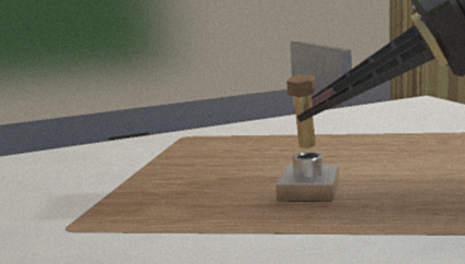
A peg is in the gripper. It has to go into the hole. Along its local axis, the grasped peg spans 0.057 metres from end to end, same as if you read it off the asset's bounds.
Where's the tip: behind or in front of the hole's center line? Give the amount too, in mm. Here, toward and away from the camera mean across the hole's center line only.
Can't tell exactly from this view: somewhere between 4.0 mm behind and 18.0 mm behind. I'd look again from closer, or from another side.
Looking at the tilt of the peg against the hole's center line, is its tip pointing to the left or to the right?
Right
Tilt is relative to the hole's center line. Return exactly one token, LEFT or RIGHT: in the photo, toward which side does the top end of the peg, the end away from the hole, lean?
LEFT
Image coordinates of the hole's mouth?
(307, 155)
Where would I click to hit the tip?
(307, 144)
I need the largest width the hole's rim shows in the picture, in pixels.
21
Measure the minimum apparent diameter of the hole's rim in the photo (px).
6
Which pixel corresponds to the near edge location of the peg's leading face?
(307, 148)
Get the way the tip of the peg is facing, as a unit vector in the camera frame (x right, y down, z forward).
[0.10, 0.90, 0.42]
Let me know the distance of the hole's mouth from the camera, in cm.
54.3 cm
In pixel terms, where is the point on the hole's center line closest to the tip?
(307, 147)
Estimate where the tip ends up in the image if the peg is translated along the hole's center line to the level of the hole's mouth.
(307, 152)
